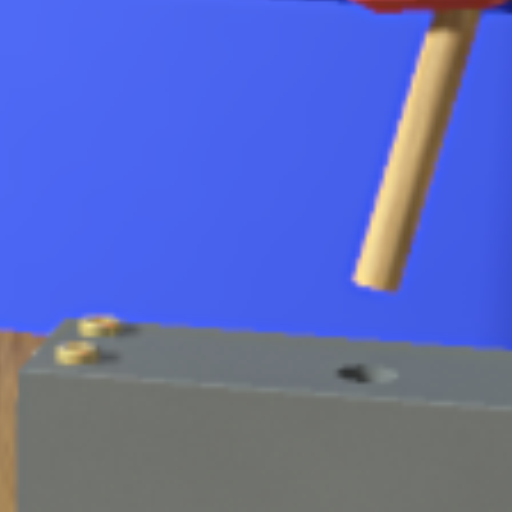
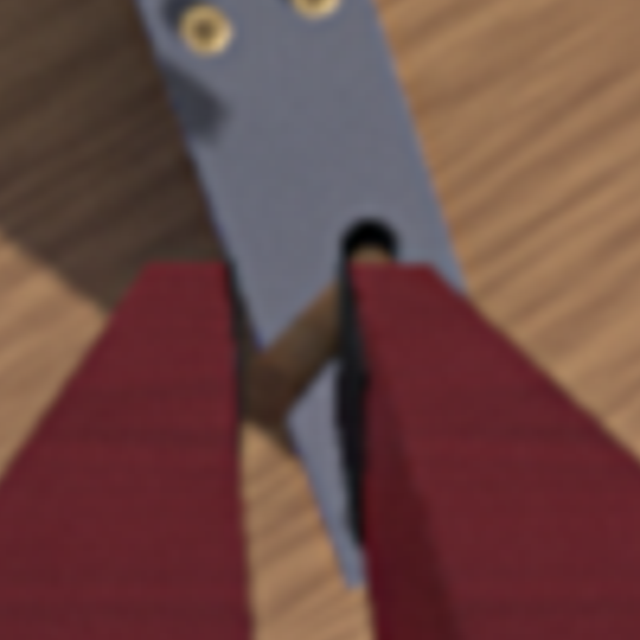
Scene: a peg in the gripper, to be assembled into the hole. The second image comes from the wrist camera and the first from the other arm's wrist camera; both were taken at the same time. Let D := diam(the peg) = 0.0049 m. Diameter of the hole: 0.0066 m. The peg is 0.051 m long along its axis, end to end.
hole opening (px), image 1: x=366, y=374
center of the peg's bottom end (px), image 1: x=375, y=287
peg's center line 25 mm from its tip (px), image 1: x=445, y=53
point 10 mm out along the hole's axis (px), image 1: x=373, y=283
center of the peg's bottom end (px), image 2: x=371, y=275
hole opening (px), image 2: x=369, y=247
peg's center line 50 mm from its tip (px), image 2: x=265, y=393
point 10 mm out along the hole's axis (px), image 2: x=378, y=277
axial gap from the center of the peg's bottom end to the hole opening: 9.4 mm
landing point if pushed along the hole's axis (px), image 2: x=362, y=247
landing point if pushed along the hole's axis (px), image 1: x=369, y=372
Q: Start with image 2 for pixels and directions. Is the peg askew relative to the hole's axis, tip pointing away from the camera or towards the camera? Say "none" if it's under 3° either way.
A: away
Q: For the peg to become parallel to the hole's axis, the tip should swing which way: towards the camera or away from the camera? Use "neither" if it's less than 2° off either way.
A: towards
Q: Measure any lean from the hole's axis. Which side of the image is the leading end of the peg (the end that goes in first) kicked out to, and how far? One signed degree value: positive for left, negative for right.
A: -12°
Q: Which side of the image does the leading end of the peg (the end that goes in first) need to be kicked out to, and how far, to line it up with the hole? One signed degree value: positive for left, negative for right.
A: 12°
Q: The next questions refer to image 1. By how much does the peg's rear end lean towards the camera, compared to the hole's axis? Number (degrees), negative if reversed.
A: -10
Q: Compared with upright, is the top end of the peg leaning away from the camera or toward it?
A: away
